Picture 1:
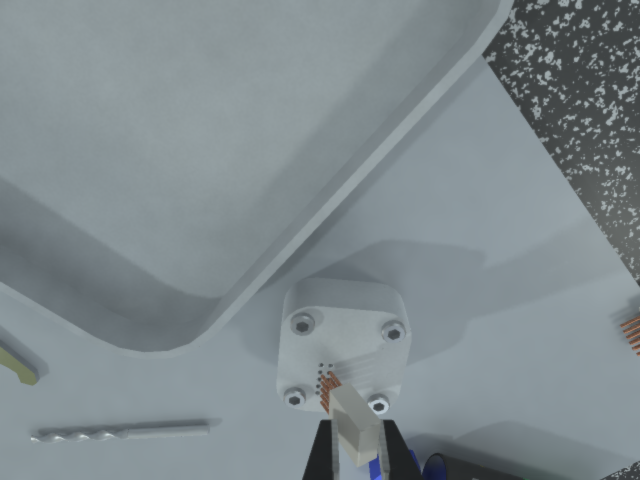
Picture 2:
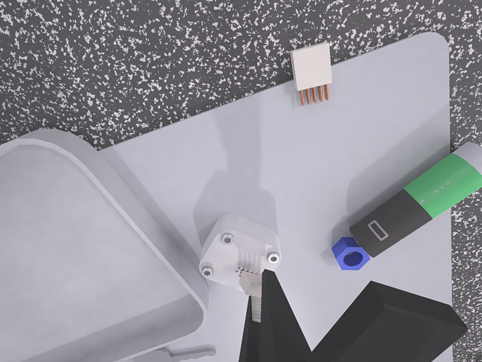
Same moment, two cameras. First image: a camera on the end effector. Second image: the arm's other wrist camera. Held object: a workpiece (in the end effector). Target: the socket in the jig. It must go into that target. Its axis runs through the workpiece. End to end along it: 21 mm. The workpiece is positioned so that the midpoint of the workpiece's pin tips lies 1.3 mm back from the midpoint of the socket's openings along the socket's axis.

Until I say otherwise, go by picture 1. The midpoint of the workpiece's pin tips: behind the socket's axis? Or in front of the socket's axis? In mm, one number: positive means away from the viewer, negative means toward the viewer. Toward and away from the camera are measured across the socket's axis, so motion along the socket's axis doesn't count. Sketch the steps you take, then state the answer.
Picture 1: leading end at (325, 387), socket at (324, 379)
Picture 2: leading end at (249, 275), socket at (246, 273)
Let g be the gap along the axis, d the offset away from picture 1's camera, and s the offset to the right in picture 1
s ≈ 0.4 mm
In picture 1 it looks 2.0 mm out along the axis: 0.68 g + 0.74 d = 2.0
In picture 2 it looks 1.6 mm across the axis (right is positive): 0.93 d + 0.38 s = 1.6
Solving: g = 1.2 mm, d = 1.6 mm
So: 1.6
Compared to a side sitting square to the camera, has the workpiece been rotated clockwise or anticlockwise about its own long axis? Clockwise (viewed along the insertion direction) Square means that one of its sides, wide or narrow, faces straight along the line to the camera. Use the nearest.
Clockwise
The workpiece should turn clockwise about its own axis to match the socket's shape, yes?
Yes
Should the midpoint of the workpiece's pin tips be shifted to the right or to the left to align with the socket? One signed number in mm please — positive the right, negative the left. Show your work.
Leading end at (325, 387), socket at (324, 379)
Gap along the axis ≈ 1.3 mm
Pushed straight in, it lands at (325, 384)
Its miss has a component of 1.5 px to the right
Scale that way ≈ 3.58 px/mm
Offset = 1.5 / 3.58 = 0.4 mm
So: -0.4
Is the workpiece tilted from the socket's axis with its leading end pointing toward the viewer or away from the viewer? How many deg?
Toward, 4 deg
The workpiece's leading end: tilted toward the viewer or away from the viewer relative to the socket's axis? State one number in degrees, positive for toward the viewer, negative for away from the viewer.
4
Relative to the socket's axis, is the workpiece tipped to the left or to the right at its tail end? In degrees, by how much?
Right, 30 deg
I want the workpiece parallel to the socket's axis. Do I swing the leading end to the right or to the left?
Right
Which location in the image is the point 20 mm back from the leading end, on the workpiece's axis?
(366, 441)
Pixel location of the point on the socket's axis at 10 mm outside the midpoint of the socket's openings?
(324, 406)
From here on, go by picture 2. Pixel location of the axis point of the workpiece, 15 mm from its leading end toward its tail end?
(258, 286)
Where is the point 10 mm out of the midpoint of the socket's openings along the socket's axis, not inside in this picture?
(246, 288)
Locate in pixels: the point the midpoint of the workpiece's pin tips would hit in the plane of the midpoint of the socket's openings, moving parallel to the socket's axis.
(249, 273)
